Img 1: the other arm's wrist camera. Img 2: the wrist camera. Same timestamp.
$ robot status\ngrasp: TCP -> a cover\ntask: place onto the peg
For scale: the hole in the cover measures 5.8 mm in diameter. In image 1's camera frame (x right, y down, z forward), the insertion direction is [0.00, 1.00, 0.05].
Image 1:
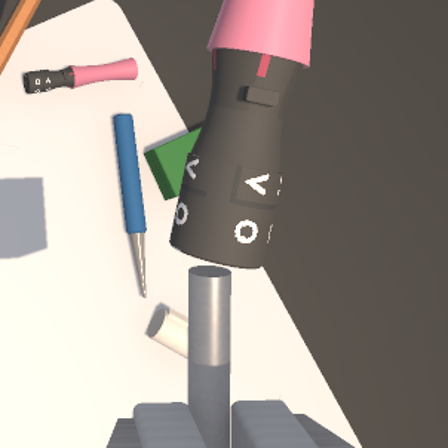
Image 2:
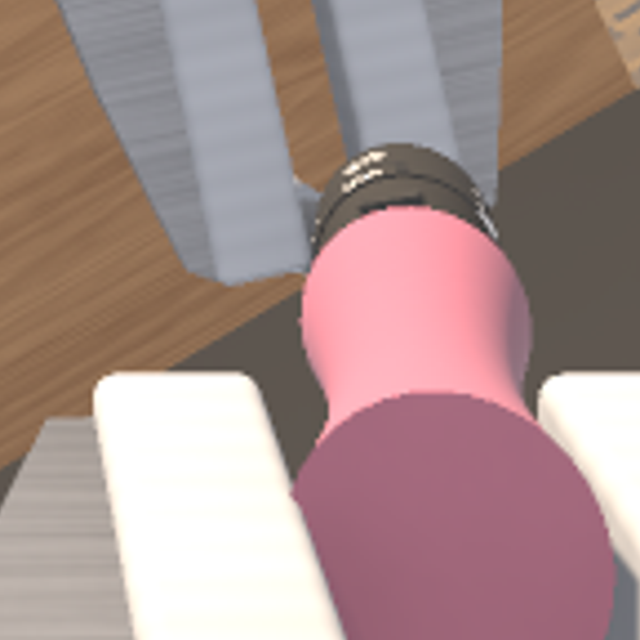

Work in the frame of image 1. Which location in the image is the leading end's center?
(215, 255)

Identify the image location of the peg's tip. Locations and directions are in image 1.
(209, 271)

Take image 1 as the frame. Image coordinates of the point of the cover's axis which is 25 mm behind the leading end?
(258, 50)

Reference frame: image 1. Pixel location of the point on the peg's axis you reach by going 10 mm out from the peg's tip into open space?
(210, 192)

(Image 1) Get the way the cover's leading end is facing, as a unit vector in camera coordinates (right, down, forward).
[-0.21, 0.98, 0.01]

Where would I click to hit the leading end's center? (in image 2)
(403, 232)

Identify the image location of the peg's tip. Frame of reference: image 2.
(402, 298)

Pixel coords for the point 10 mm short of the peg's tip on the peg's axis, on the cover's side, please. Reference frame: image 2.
(439, 323)

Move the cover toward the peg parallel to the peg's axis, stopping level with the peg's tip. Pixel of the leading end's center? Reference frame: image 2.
(392, 226)

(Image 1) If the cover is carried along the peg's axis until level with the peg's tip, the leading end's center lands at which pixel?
(214, 281)

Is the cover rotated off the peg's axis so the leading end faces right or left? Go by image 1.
left

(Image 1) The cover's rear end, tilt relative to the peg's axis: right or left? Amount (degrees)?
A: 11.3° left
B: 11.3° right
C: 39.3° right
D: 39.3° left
B

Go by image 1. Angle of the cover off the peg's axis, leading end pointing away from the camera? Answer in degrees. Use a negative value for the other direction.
-4.9

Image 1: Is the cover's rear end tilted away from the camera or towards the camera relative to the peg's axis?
away

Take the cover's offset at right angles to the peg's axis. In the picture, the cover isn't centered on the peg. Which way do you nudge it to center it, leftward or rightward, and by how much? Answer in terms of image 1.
Leftward, 0.6 mm

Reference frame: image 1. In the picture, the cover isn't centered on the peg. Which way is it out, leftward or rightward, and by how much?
Rightward, 0.6 mm

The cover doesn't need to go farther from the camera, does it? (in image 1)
Yes, it does.

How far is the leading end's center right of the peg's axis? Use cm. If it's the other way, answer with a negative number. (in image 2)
-0.05
